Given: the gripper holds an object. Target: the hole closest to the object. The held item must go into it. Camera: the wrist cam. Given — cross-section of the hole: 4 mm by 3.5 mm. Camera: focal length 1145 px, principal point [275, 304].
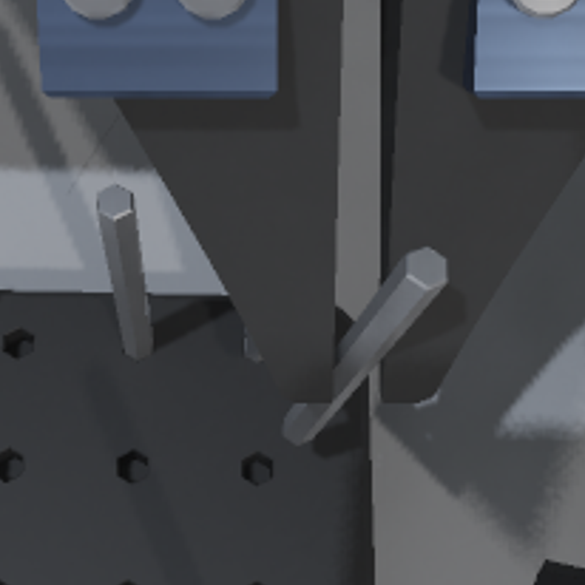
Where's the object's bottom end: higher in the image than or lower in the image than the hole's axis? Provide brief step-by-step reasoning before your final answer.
Tip at [297, 429], hole at [257, 468]
Gap along the axis ≈ 13.2 mm
Pushed straight in, it lands at [289, 461]
Its miss has a component of 7.5 px toward the top of the picture
Scale that way ≈ 8.34 px/mm
Offset = 7.5 / 8.34 = 0.9 mm
Answer: higher

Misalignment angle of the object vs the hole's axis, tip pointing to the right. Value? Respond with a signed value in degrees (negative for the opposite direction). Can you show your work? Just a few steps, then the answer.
Tip at [297, 429]
30 mm back along its center line: [379, 327]
If it were straight, that would be at [323, 328]
The difference has a component of 56.9 px to the right
At about 12.0 px/mm, that's 56.9 / 12.0 = 4.7 mm
Its back end leans asin(4.7 / 30) = 9° that way, so its tip points to the left
Answer: -9

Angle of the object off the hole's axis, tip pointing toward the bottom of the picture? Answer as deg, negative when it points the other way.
1

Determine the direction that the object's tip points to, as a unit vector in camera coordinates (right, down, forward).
[-0.21, 0.38, 0.90]

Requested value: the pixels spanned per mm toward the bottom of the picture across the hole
8.4

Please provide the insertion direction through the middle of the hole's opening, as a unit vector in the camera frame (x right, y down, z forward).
[-0.05, 0.38, 0.92]
